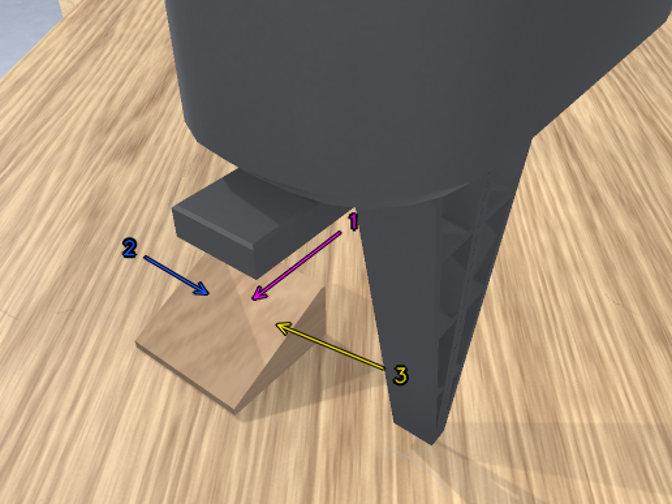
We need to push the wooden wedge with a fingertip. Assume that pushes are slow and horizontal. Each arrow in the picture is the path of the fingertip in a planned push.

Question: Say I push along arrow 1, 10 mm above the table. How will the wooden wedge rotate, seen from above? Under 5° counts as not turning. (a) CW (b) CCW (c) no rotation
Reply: c
